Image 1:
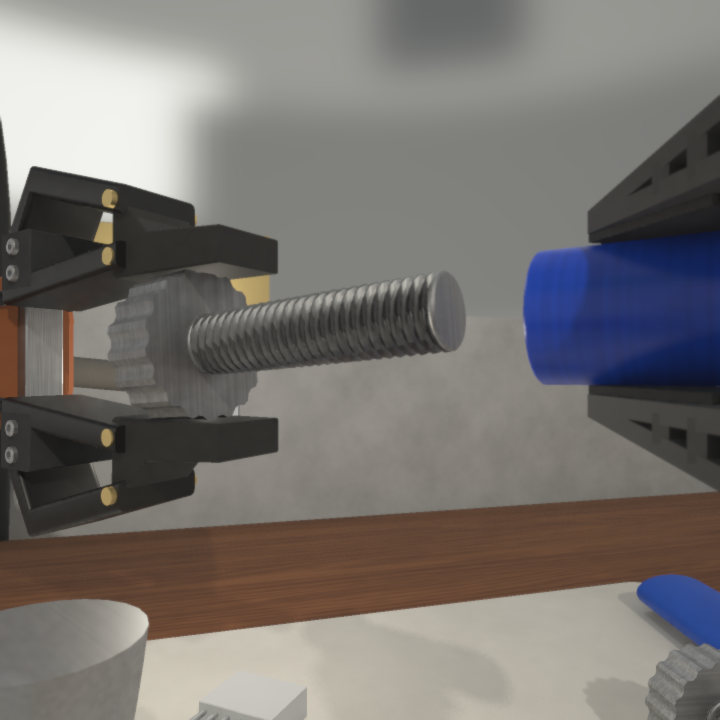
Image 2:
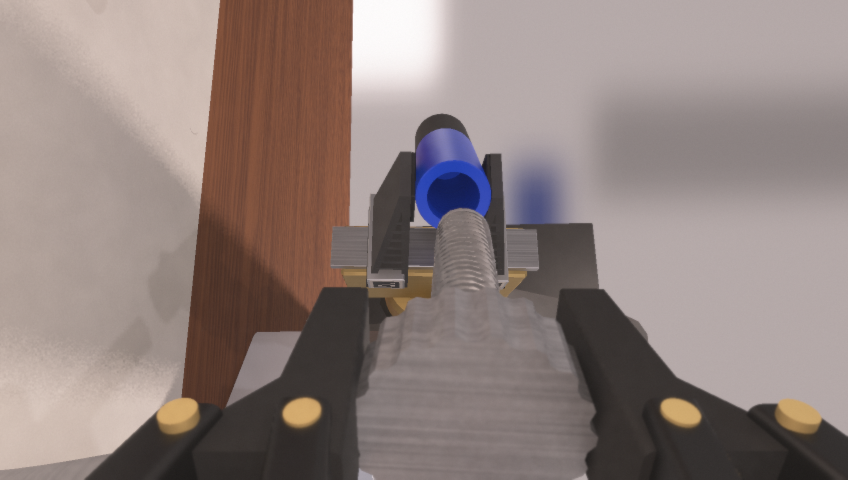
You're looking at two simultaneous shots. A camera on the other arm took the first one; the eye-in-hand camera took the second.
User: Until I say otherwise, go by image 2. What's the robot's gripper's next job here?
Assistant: Swing the held screw's rear end 4 deg right, pivoting on its tip. Move the held screw 0.0006 m left and 0.0055 m toward the camera. Then slide it straight in.
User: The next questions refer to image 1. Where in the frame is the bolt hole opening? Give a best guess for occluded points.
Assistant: (542, 318)
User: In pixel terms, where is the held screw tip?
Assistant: (451, 310)
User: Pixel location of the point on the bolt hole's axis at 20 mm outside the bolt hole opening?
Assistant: (442, 323)
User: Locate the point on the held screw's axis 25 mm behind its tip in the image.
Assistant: (342, 325)
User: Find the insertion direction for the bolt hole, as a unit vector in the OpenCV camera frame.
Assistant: [0.84, -0.01, -0.55]
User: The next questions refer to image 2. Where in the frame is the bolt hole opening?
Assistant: (453, 197)
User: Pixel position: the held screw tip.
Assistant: (463, 232)
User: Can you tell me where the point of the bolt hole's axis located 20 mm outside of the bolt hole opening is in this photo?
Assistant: (458, 221)
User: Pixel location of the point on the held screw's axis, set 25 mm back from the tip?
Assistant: (464, 272)
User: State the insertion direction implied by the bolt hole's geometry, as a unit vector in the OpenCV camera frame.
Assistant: [-0.02, -0.41, 0.91]
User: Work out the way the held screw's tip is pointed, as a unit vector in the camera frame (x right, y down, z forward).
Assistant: [0.05, -0.42, 0.91]
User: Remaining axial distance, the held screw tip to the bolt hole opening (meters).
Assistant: 0.0158 m
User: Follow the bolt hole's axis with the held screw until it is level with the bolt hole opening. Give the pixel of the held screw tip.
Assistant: (458, 212)
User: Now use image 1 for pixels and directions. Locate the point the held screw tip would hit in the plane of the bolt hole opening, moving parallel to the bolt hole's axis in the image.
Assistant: (534, 305)
